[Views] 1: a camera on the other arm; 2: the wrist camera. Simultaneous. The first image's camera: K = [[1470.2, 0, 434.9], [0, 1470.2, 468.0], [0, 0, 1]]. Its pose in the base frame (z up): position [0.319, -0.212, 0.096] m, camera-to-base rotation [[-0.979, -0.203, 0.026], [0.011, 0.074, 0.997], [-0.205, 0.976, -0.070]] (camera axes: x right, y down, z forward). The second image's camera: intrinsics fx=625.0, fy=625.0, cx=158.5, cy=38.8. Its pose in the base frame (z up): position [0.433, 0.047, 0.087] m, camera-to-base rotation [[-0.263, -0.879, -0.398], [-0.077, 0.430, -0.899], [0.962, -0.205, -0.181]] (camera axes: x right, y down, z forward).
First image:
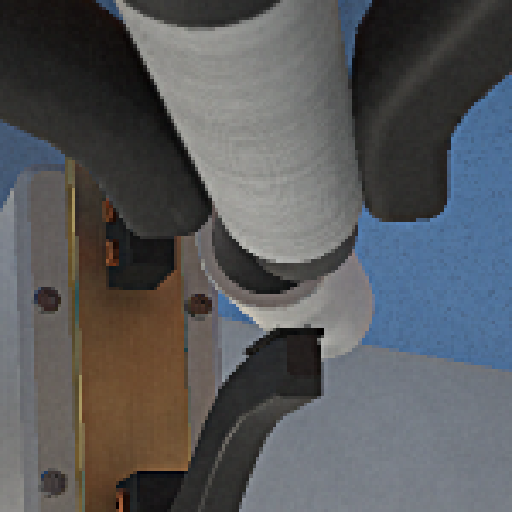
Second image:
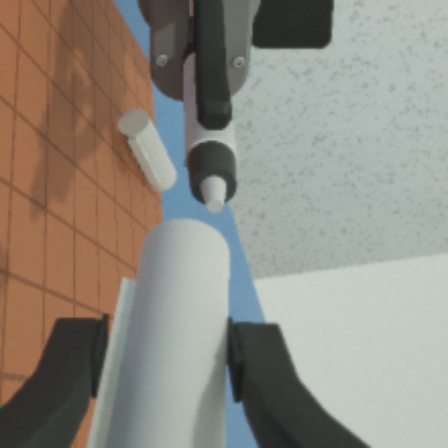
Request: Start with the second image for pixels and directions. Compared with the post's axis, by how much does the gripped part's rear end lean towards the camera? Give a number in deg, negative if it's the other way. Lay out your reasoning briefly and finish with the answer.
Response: Leading end at (185, 250)
30 mm back along its center line: (169, 399)
If it were straight, that would be at (188, 395)
The difference has a component of 4.0 px away from the camera
At about 4.46 px/mm, that's 4.0 / 4.46 = 0.9 mm
Its rear end leans asin(0.9 / 30) = 2° that way, so its leading end points towards the camera
Final answer: -2
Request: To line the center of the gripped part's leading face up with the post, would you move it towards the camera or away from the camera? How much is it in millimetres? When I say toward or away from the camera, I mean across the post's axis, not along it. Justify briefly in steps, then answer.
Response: The second image: leading end at (185, 250), post at (215, 205)
The first image: leading end at (268, 237), post at (307, 245)
Let g be the gap along the axis, d the offset away from the second image's camera, and s the offset to the right in the second image
s ≈ -6.6 mm
In the second image it looks 8.0 mm out along the axis: 0.64 g + 0.77 d + 0.03 s = 8.0
In the first image it looks -4.1 mm across the axis (right is positive): 0.95 d - 0.31 s = -4.1
Solving: g = 20.6 mm, d = -6.5 mm
Final answer: 6.5 mm away
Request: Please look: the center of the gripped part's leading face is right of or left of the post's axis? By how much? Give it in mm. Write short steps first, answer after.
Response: Leading end at (185, 250), post at (215, 205)
Gap along the axis ≈ 20.5 mm
Pushed straight on, it lands at (184, 184)
Its miss has a component of 29.5 px left
Scale that way ≈ 4.45 px/mm
Offset = 29.5 / 4.45 = 6.6 mm
Final answer: 6.6 mm left
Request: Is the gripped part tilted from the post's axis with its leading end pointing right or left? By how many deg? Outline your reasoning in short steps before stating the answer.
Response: Leading end at (185, 250)
30 mm back along its center line: (169, 399)
If it were straight, that would be at (188, 395)
The difference has a component of 18.6 px left
At about 6.64 px/mm, that's 18.6 / 6.64 = 2.8 mm
Its rear end leans asin(2.8 / 30) = 5° that way, so its leading end points right
Final answer: 5° right
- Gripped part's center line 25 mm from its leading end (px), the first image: (295, 273)
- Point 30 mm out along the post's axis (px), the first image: (328, 313)
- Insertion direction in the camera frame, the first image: [0.00, -0.13, -0.99]
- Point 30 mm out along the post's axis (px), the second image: (224, 313)
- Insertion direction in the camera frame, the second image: [0.03, -0.42, 0.91]
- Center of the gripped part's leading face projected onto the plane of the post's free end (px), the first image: (245, 181)
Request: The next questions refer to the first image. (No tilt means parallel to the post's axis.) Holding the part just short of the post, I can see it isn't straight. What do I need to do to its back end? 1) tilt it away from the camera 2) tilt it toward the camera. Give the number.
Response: 2
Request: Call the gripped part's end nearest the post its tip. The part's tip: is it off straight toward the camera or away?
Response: Toward, by 4°.
